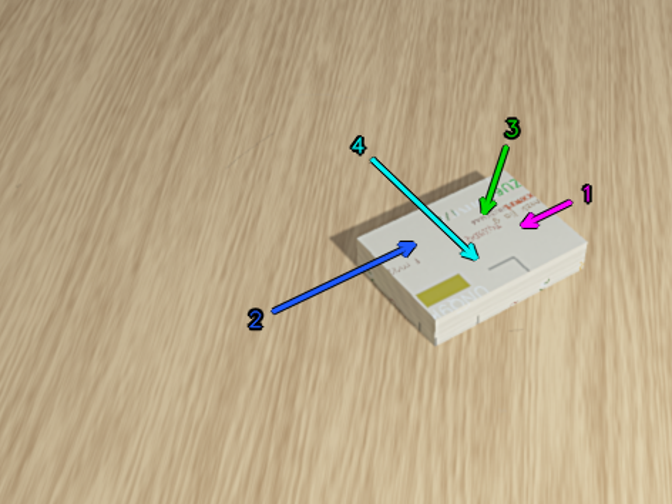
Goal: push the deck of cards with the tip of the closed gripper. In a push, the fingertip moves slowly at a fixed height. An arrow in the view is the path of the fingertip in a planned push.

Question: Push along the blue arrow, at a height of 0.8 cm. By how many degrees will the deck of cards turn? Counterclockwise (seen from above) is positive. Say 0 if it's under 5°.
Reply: -15
